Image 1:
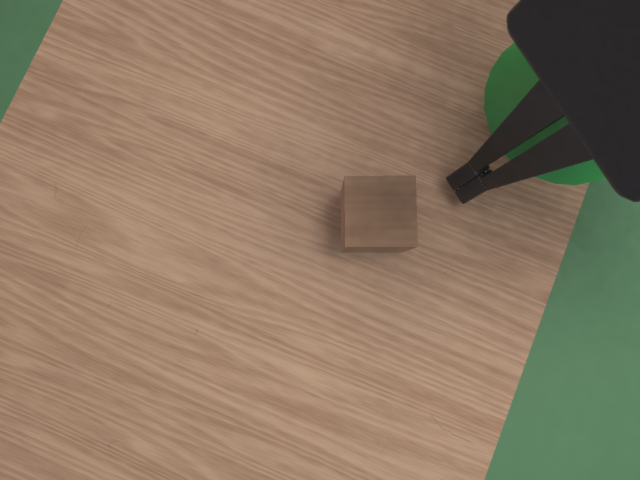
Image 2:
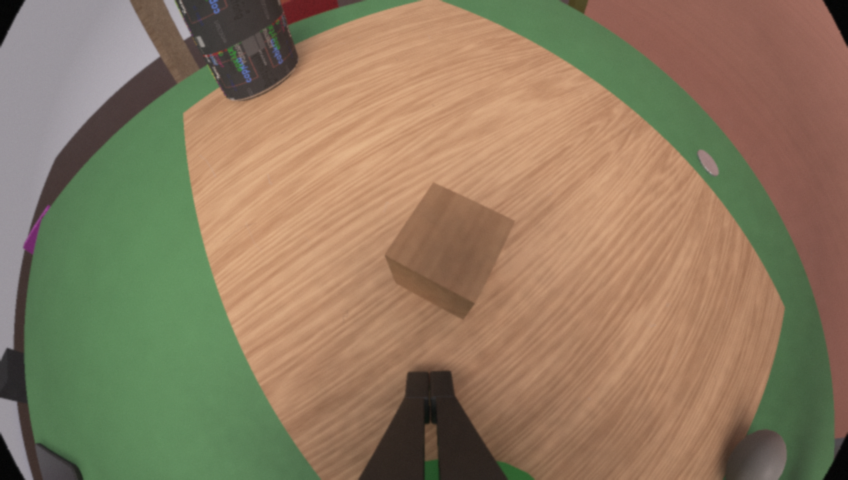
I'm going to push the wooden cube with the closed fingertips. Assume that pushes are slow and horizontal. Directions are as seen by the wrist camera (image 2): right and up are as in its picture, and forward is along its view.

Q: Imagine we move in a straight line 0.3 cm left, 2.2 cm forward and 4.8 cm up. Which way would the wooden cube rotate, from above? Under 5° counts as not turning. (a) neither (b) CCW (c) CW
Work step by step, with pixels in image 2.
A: The push goes from (429, 384) to (421, 243).
In image 2, it goes mostly up.
The center of mass is at (449, 255). Projected to the push's height, it's at (447, 265).
The push's line passes left of the center of mass.
Pushing up, left of the center of mass, turns it clockwise.
Answer: c
